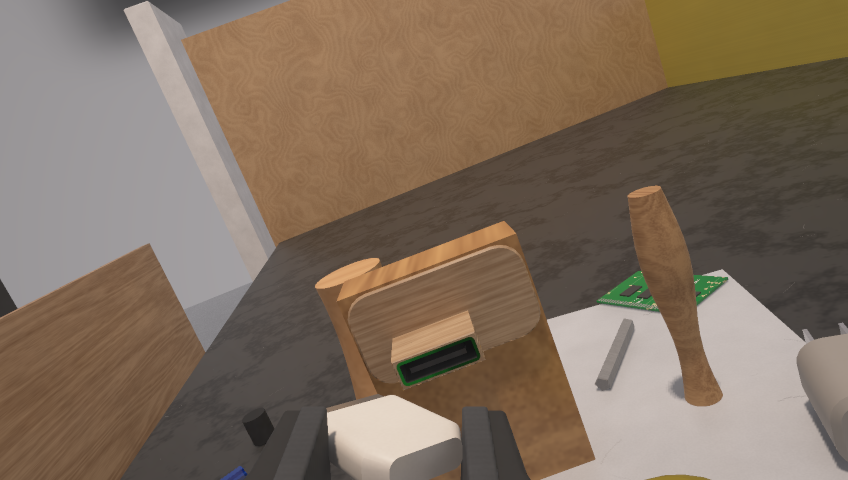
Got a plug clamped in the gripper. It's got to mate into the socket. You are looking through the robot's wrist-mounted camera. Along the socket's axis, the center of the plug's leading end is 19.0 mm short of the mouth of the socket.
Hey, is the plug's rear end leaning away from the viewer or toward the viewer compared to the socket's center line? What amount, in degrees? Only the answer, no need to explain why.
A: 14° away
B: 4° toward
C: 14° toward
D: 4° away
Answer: C
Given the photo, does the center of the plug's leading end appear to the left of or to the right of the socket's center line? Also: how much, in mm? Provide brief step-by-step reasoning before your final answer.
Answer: Leading end at (343, 413), socket at (438, 361)
Gap along the axis ≈ 19.0 mm
Pushed straight in, it lands at (349, 385)
Its miss has a component of 87.8 px to the left
Scale that way ≈ 2.86 px/mm
Offset = 87.8 / 2.86 = 30.7 mm
Final answer: 30.7 mm left
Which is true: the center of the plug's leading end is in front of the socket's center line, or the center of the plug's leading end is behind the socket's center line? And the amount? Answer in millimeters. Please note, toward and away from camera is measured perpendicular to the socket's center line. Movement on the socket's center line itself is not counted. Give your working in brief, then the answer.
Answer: Leading end at (343, 413), socket at (438, 361)
Gap along the axis ≈ 19.0 mm
Pushed straight in, it lands at (349, 385)
Its miss has a component of 26.7 px away from the viewer
Scale that way ≈ 2.64 px/mm
Offset = 26.7 / 2.64 = 10.1 mm
Final answer: 10.1 mm behind
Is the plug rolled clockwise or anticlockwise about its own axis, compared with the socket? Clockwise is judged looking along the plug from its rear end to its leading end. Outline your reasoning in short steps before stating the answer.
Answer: Across its leading end, its midline runs from (342, 403) to (343, 423)
Matched to the socket, that would run from (339, 404) to (347, 421)
So it's rolled about 21° clockwise
Final answer: Clockwise
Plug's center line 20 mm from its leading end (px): (374, 431)
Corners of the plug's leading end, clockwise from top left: (303, 414), (378, 393), (379, 412), (305, 435)
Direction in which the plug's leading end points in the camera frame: [-0.58, -0.01, 0.81]
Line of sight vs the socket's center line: 25°
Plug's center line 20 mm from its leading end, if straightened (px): (335, 450)
